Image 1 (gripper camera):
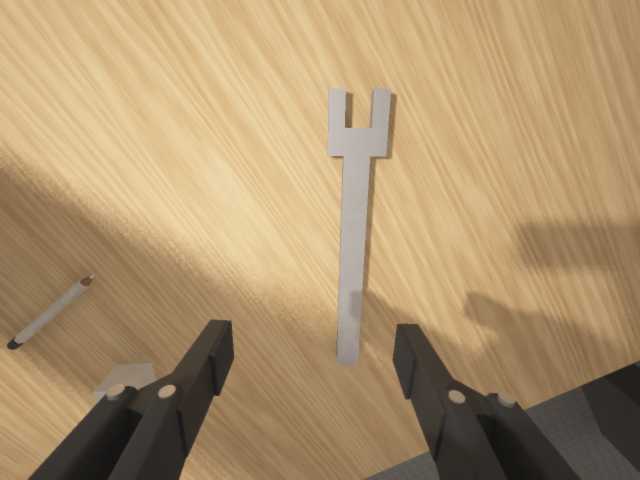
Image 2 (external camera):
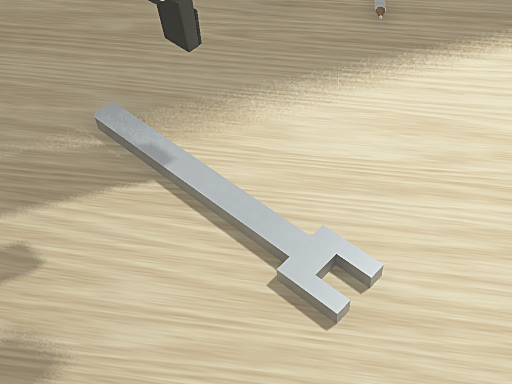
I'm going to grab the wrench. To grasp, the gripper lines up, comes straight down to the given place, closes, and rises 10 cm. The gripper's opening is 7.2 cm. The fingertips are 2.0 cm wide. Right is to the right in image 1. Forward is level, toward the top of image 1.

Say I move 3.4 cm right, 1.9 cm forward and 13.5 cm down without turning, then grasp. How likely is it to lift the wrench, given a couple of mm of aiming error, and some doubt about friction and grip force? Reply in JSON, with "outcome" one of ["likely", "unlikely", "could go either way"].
{"outcome": "likely"}

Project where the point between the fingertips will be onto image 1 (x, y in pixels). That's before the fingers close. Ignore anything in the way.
(355, 222)
